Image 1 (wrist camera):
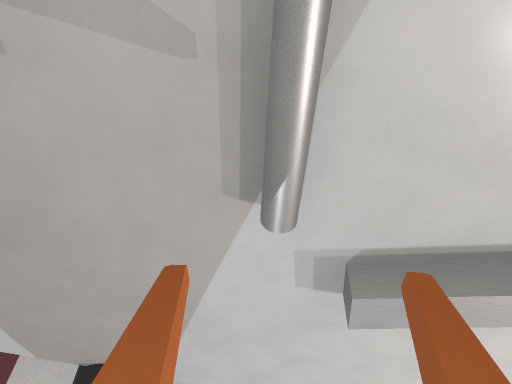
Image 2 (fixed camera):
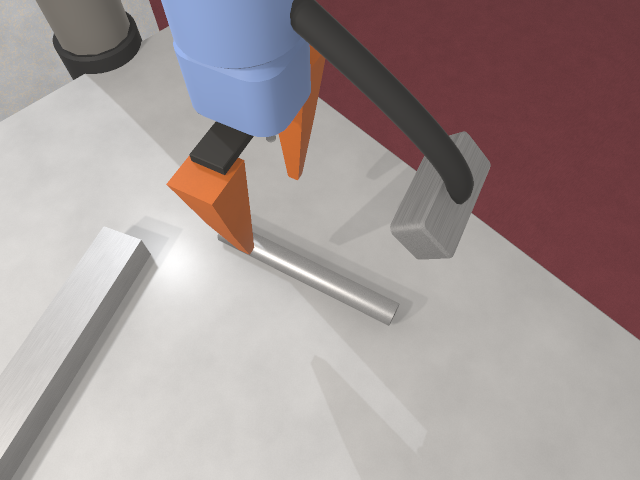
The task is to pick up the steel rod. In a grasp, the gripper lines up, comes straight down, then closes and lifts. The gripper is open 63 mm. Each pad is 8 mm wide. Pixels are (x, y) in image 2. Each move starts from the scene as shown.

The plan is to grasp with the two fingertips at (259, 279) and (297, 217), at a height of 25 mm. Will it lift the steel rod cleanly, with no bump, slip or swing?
No.

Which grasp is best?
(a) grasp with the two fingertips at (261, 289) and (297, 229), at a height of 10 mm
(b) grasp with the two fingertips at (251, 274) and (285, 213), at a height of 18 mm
(a)

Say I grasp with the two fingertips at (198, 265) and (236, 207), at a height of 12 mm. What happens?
It slips out of the fingers as they lift.

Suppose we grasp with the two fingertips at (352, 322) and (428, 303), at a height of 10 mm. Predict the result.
It slips out as the fingers close.

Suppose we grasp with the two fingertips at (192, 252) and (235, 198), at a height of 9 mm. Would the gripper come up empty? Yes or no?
Yes

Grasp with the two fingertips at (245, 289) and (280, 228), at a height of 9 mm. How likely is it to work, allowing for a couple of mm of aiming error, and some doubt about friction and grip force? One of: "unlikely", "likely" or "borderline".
borderline
